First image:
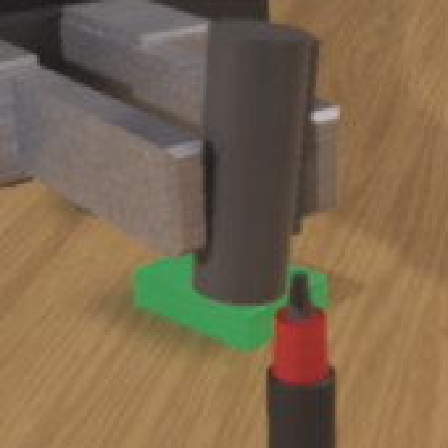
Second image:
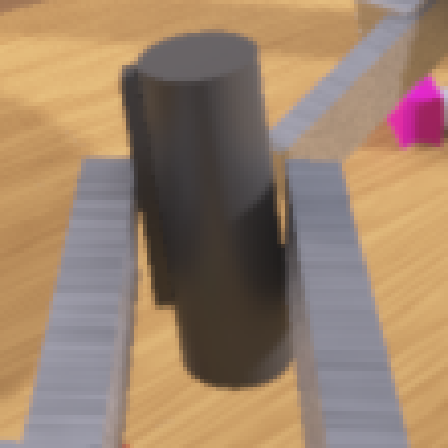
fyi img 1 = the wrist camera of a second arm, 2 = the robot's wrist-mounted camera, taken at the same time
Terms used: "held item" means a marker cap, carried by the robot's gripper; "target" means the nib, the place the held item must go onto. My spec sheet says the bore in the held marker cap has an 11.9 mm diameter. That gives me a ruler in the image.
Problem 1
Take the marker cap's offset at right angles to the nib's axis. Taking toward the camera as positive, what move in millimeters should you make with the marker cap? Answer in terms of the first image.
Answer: -15 mm
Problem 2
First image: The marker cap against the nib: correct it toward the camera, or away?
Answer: away
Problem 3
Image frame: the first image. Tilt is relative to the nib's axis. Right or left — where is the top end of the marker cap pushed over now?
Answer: It is pushed over to the right.
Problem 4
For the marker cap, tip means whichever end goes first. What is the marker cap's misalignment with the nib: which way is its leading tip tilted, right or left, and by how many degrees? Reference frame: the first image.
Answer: Left, 6 degrees
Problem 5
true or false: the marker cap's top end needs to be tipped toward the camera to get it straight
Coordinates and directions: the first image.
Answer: true
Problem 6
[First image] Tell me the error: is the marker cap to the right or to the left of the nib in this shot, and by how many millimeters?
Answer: To the left, 10 millimeters
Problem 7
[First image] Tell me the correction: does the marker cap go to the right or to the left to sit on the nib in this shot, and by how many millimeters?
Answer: To the right, 10 millimeters
